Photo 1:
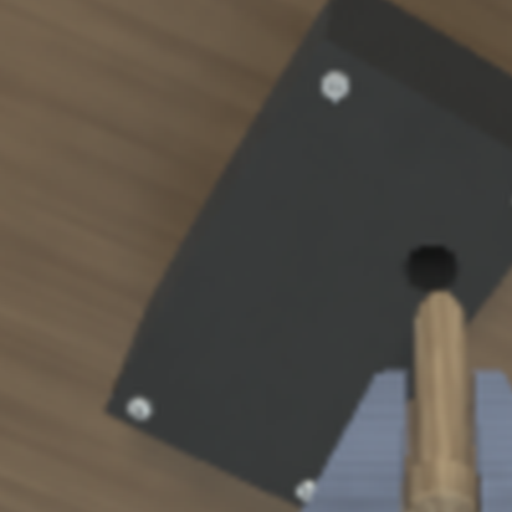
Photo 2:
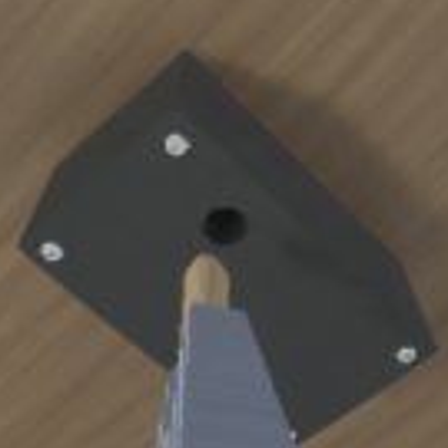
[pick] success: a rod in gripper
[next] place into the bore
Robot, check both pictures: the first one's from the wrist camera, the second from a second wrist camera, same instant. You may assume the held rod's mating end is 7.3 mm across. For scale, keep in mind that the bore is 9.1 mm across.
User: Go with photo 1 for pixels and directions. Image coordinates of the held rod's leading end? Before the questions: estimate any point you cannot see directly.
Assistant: (440, 303)
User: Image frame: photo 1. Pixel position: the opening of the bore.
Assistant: (431, 269)
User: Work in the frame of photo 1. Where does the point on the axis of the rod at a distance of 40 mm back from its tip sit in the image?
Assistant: (440, 468)
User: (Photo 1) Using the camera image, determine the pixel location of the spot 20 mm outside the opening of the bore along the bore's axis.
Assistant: (430, 333)
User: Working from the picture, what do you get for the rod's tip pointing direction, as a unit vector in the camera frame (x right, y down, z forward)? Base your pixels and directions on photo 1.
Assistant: [-0.02, -0.55, 0.83]
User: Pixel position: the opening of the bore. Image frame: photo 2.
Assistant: (225, 227)
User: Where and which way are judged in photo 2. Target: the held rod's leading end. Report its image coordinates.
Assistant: (206, 264)
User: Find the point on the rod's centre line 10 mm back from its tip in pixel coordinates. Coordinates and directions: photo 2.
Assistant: (205, 296)
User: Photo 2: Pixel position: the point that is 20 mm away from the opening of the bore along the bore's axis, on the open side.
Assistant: (227, 282)
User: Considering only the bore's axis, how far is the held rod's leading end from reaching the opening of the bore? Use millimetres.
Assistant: 18.0 mm
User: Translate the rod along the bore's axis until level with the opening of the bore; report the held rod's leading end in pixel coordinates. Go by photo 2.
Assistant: (207, 217)
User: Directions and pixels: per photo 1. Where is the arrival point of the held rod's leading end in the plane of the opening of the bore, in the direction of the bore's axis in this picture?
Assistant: (440, 248)
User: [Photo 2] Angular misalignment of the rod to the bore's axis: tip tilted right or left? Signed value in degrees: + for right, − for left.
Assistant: 0
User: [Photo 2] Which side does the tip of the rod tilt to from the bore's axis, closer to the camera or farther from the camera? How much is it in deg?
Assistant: 0 deg
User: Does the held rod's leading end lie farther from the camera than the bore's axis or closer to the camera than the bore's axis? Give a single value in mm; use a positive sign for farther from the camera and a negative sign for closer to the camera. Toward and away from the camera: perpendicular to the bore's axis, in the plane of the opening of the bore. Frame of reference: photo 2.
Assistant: -2.4
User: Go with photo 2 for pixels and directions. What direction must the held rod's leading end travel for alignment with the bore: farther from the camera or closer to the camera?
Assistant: Farther
